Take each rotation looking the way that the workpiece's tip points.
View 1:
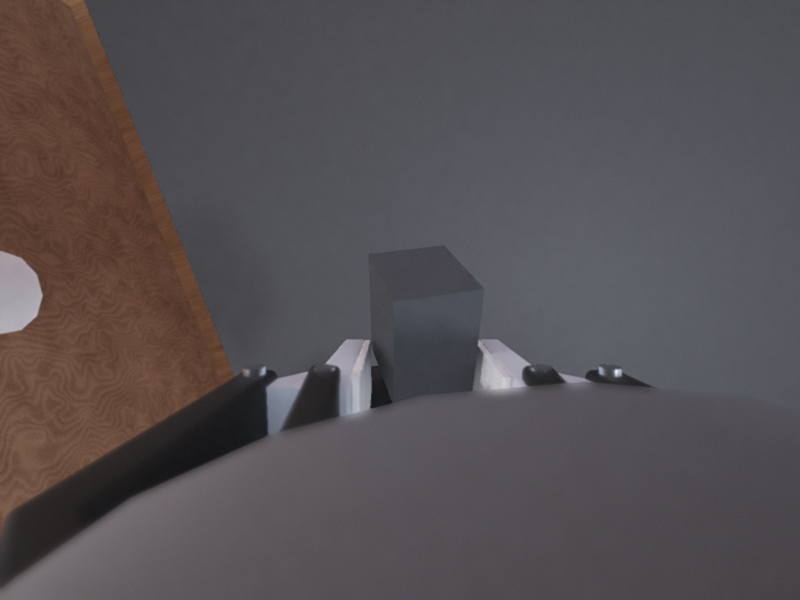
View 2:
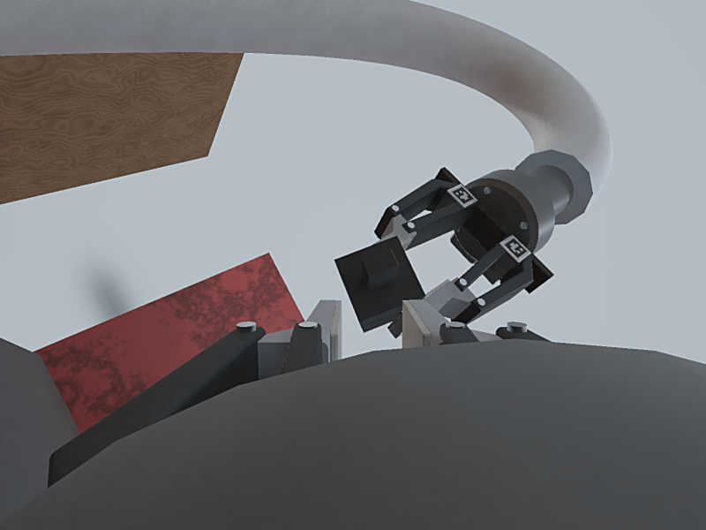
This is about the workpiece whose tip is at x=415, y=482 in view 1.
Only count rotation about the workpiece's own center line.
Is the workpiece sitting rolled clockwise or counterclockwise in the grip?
Counterclockwise
